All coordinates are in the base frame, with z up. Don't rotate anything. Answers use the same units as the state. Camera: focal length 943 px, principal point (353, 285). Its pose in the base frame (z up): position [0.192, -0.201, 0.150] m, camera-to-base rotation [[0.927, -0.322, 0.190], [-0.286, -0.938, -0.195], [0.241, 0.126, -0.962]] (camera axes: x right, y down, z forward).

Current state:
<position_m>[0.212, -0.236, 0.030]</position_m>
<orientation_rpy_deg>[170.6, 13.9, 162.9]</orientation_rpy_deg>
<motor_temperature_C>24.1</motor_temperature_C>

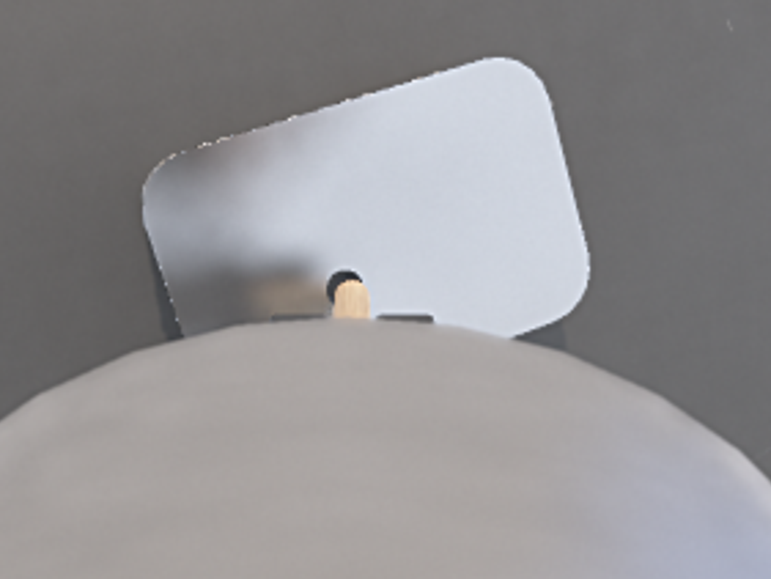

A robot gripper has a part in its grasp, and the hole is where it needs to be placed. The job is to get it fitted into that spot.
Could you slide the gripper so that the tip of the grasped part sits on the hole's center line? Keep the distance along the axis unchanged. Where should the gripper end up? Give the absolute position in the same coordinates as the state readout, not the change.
[0.211, -0.234, 0.030]
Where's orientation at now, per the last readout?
[170.6, 13.9, 162.9]
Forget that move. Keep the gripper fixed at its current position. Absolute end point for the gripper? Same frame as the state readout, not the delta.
[0.212, -0.236, 0.030]
